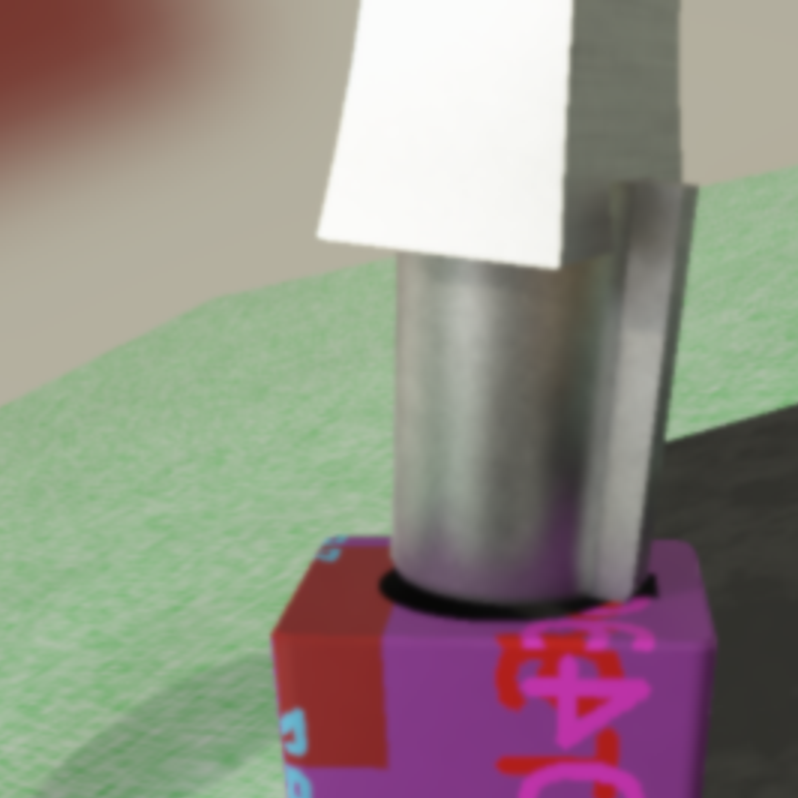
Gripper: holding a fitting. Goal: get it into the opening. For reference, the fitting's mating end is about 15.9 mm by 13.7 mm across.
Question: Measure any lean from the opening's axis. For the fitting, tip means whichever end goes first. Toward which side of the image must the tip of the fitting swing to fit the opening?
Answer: Right
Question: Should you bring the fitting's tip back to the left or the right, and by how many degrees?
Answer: The right, 4°
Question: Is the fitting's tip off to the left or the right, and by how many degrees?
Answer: The left, 4°
